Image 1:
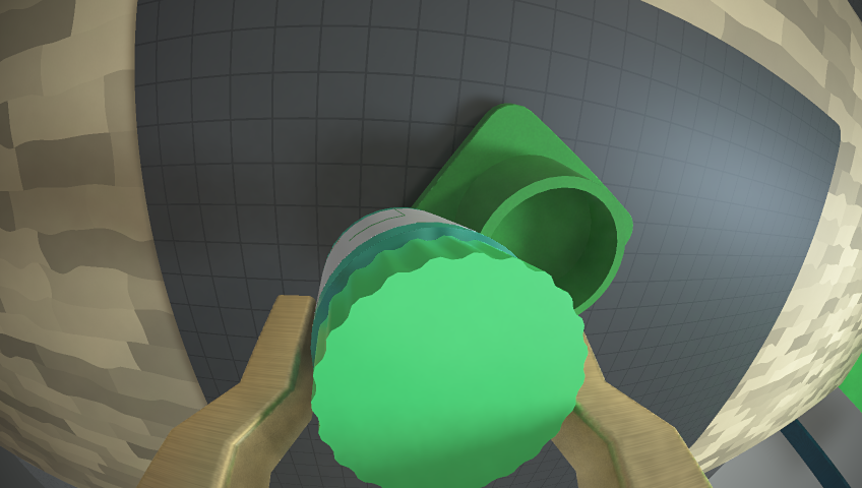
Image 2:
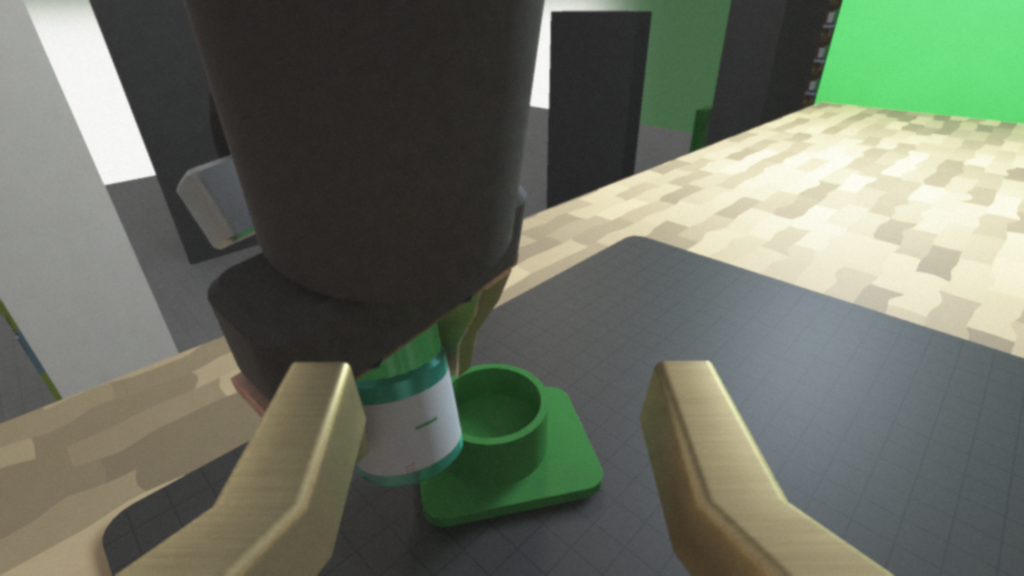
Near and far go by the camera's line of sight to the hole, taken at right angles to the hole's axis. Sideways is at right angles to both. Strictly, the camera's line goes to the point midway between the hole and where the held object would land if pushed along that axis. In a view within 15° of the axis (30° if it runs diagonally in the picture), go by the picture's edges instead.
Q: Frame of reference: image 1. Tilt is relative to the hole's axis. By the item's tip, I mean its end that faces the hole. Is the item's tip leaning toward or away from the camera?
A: It's leaning away from the camera.

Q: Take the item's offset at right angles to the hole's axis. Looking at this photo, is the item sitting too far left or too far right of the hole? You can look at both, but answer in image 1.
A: It's sitting too far left.

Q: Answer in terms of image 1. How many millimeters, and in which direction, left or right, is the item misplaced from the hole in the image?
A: 39.9 mm, left

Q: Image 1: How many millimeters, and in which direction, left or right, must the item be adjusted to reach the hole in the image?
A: 39.9 mm, right

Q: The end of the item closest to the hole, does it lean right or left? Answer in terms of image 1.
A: It leans left.
